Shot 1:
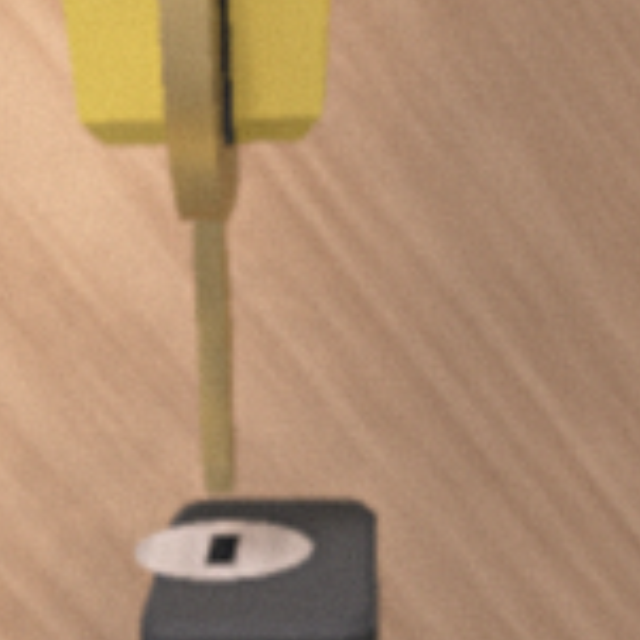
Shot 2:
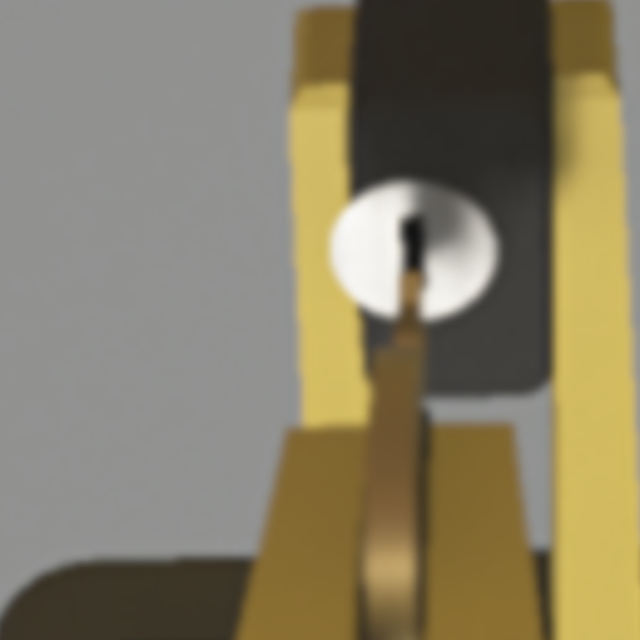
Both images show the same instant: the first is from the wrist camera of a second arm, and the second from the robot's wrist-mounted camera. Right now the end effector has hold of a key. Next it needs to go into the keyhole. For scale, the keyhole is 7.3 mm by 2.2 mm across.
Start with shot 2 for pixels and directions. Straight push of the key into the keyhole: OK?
Yes. It's lined up and straight, so slide it straight in.
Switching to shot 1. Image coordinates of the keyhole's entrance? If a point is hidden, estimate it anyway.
[222, 549]
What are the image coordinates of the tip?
[220, 488]
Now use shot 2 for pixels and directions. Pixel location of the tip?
[411, 285]
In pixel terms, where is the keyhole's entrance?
[412, 252]
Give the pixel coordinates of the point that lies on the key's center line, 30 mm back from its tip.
[403, 542]
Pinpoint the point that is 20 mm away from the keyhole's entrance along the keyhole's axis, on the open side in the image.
[407, 408]
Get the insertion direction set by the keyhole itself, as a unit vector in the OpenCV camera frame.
[0.04, -0.65, 0.76]
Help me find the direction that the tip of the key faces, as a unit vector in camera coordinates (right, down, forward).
[0.04, -0.65, 0.76]
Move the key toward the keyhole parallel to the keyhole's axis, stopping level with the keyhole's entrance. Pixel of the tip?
[412, 252]
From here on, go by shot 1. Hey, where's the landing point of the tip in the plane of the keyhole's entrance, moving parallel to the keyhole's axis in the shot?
[222, 549]
